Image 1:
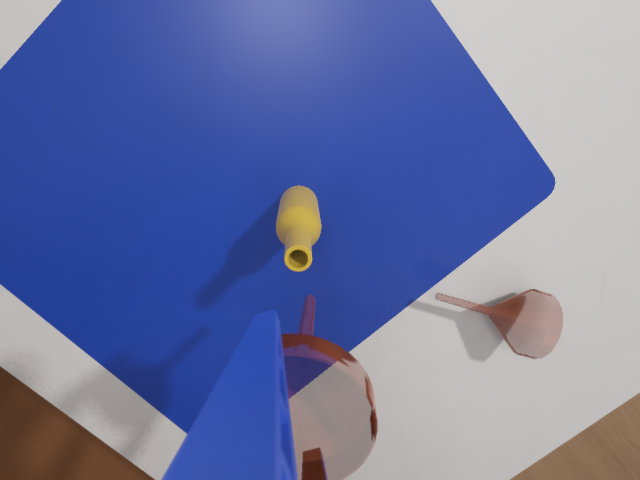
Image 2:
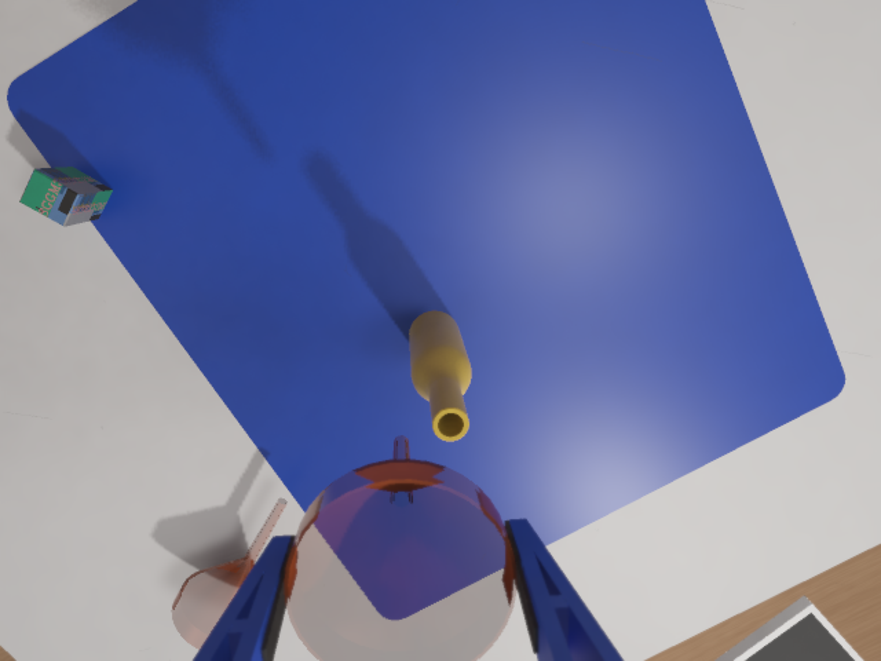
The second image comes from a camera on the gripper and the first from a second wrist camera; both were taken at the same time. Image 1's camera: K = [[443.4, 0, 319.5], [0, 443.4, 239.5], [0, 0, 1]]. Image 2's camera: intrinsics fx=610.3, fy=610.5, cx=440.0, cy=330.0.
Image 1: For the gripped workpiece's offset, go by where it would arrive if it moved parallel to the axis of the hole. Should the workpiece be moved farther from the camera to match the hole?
No
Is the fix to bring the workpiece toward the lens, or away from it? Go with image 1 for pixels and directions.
Toward the lens, 16 mm.
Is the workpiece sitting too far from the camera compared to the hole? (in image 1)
Yes
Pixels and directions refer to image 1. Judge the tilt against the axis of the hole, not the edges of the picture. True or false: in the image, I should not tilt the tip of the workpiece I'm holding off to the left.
False
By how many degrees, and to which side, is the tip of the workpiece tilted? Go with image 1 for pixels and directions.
5° to the right
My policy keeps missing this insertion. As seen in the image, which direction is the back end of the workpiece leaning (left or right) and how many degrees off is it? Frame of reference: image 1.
Left, 5 degrees
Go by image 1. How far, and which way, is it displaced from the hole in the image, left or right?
5 mm right
